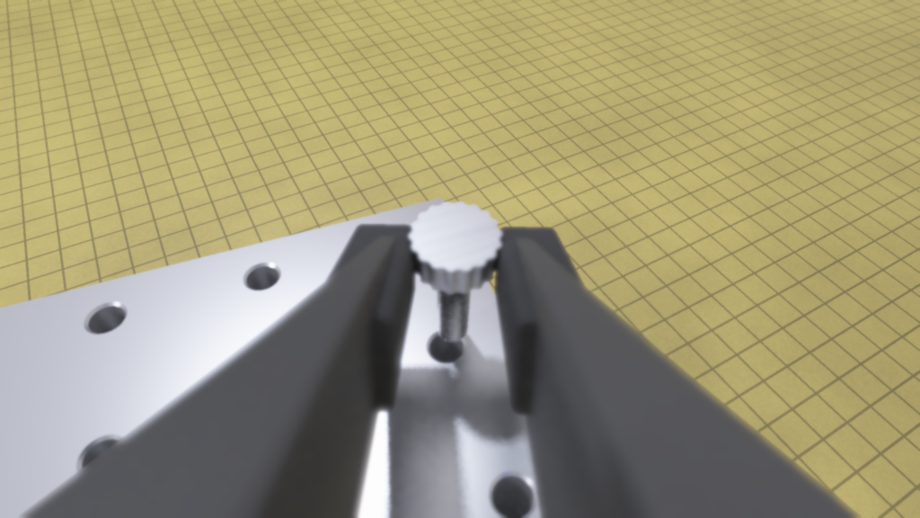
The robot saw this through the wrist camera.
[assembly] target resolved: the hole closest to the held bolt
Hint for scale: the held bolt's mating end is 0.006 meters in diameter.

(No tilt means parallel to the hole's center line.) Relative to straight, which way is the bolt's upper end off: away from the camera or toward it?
Its upper end is off toward the camera.
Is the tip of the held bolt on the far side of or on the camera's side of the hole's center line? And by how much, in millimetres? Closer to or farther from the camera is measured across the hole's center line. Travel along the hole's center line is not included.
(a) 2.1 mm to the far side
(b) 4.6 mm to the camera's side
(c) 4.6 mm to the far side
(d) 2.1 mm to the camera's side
a
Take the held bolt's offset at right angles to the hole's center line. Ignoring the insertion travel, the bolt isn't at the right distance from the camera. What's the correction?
Bring it closer to the camera.
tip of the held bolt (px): [452, 329]
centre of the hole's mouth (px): [446, 346]
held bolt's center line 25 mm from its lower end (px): [455, 245]
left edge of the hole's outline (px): [428, 346]
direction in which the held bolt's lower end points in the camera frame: [-0.03, 0.63, 0.77]
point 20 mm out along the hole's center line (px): [446, 279]
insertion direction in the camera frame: [-0.02, 0.67, 0.74]
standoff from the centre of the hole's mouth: 2.5 mm
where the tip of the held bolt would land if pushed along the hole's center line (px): [452, 337]
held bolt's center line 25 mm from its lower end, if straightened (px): [453, 239]
